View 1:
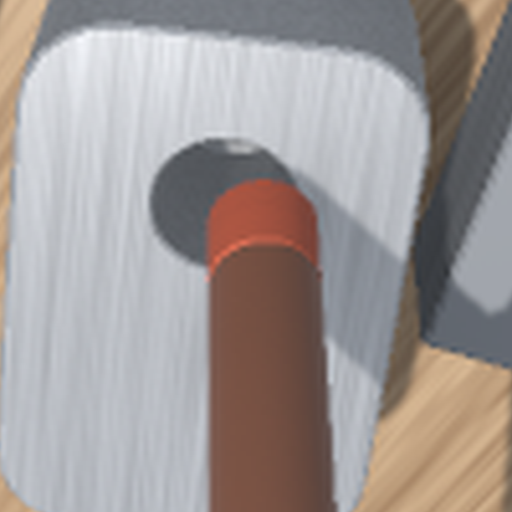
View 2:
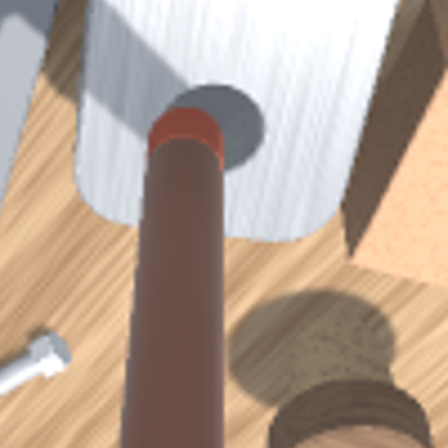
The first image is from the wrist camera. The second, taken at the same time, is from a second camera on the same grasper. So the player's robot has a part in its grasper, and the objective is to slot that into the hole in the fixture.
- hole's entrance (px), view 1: (224, 206)
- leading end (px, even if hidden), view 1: (262, 218)
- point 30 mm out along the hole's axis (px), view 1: (213, 336)
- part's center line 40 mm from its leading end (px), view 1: (271, 464)
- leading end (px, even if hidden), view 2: (185, 140)
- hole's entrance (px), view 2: (212, 131)
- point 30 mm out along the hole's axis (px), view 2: (217, 247)
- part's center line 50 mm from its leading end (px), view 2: (178, 297)
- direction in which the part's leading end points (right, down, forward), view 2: [0.04, -0.61, 0.79]
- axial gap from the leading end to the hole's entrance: 2.9 mm
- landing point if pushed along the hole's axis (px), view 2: (185, 130)
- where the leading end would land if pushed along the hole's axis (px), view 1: (263, 207)
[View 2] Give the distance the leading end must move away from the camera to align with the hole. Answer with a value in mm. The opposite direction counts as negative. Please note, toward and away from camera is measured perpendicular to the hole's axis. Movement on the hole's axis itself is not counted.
+0.4
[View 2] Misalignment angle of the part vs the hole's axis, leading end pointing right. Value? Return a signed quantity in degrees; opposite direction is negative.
+1
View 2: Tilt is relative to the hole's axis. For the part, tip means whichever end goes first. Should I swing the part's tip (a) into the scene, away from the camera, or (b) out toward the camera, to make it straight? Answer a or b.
b
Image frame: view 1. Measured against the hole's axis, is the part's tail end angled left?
no
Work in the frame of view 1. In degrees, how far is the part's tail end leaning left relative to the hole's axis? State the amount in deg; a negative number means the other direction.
-3
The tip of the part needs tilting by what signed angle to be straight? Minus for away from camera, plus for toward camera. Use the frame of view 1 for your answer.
-10°
